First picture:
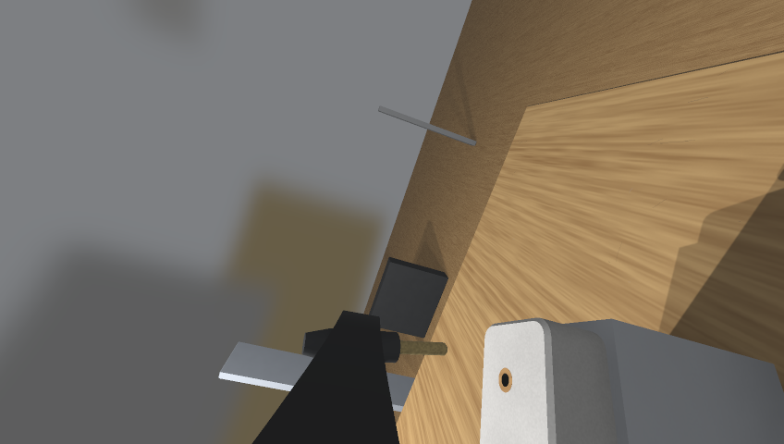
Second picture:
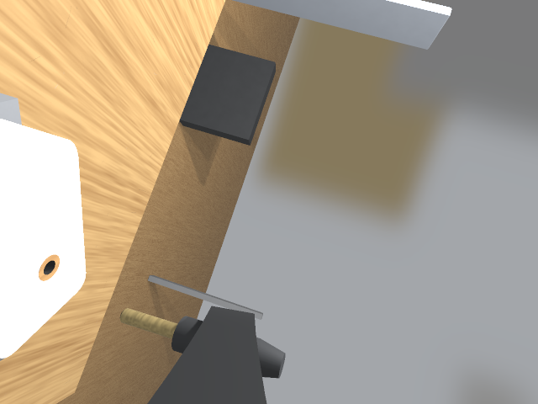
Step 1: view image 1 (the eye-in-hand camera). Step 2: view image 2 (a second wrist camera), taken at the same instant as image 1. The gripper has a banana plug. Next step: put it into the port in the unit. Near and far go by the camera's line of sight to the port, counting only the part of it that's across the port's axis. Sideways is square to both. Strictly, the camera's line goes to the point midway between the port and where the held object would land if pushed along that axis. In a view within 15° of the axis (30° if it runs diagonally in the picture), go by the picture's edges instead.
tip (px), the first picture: [445, 349]
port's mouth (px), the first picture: [505, 379]
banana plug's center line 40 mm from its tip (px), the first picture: [325, 344]
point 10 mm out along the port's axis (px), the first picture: [479, 374]
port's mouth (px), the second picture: [49, 267]
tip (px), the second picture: [123, 314]
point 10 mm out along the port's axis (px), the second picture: [81, 278]
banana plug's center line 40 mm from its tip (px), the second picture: [259, 358]
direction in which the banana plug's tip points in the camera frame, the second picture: [-0.95, -0.19, 0.25]
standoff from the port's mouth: 24.6 mm
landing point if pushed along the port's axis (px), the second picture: [44, 286]
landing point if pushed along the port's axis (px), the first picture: [509, 363]
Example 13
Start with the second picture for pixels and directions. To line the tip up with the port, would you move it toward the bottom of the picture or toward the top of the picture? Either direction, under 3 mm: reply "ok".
up
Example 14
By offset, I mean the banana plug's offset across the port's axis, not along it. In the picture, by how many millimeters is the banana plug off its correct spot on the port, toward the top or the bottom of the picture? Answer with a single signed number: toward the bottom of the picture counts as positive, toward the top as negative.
+5.1 mm
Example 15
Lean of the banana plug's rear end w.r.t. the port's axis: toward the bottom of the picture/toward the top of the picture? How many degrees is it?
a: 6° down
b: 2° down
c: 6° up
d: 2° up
d
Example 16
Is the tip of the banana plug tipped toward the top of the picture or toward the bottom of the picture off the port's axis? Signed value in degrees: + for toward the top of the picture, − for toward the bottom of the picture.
-2
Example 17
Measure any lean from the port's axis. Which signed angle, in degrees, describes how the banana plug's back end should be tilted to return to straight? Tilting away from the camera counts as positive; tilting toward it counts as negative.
+10°
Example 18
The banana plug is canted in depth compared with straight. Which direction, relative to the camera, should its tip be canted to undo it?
Toward the camera
